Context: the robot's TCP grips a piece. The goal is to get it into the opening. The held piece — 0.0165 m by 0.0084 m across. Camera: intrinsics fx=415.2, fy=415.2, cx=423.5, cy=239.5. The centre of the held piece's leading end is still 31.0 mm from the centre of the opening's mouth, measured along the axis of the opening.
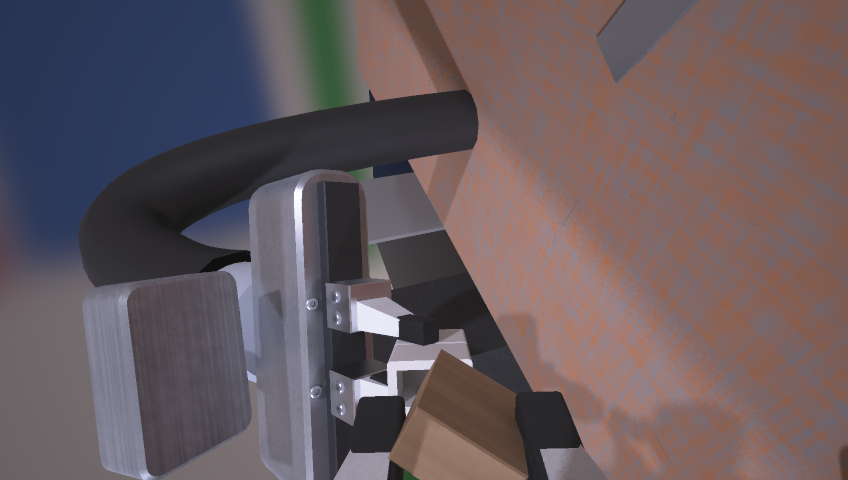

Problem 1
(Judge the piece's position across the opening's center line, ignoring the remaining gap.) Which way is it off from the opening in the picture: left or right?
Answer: Right
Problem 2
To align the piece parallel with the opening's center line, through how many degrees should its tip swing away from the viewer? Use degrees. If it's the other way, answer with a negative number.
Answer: 0
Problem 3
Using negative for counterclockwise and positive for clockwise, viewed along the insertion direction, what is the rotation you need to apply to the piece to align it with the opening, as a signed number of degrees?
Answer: -32°
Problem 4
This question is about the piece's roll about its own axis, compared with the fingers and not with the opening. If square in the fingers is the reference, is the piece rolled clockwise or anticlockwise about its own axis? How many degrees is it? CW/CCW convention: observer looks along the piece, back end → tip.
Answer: Clockwise, 31 degrees
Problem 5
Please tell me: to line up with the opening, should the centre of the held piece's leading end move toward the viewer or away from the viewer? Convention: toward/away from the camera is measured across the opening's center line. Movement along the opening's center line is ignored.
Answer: Away
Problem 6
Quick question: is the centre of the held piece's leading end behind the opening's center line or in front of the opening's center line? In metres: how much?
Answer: In front, 0.011 m
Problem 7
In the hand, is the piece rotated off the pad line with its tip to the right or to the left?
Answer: Right
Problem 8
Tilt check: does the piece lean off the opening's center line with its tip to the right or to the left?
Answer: Right
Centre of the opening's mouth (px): x=430, y=388
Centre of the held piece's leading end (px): x=467, y=388
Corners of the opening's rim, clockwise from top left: x=396, y=370, x=463, y=368, x=464, y=405, x=398, y=407
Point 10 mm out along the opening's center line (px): x=429, y=402
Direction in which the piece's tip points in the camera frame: [0.16, -0.03, 0.99]
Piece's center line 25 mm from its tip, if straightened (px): x=480, y=456
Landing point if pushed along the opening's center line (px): x=459, y=346
